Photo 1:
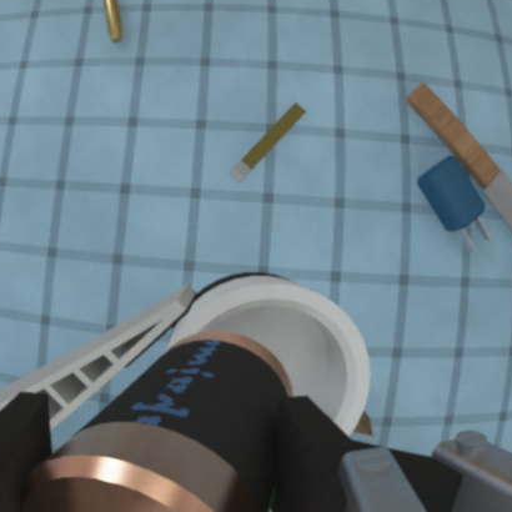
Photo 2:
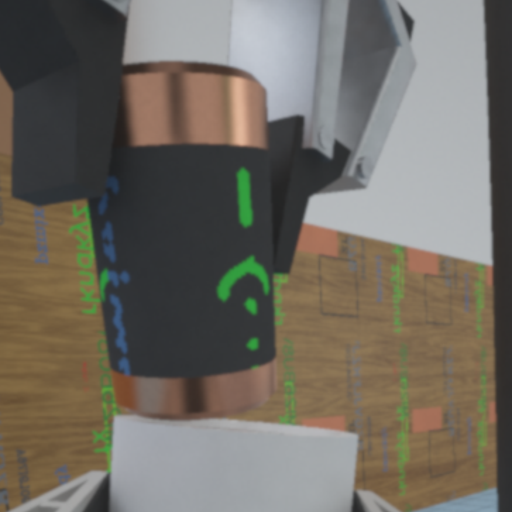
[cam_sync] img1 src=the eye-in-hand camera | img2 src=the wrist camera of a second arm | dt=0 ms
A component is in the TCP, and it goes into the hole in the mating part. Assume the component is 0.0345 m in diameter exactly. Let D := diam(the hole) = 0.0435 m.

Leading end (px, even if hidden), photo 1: [222, 395]
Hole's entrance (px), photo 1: [267, 390]
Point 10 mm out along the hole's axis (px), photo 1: [274, 404]
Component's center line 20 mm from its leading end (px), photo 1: [199, 435]
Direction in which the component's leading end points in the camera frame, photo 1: [0.36, -0.03, 0.93]
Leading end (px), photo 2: [197, 399]
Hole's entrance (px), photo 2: [237, 425]
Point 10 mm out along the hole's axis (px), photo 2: [241, 381]
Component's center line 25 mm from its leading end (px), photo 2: [187, 278]
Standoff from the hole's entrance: 5.2 mm
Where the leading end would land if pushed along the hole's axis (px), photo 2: [195, 423]
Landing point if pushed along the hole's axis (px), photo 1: [221, 388]

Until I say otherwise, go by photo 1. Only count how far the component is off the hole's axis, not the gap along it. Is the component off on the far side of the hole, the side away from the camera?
No

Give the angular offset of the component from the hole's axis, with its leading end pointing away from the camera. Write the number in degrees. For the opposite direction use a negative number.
0

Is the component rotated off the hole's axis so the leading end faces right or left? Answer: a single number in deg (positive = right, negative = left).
17
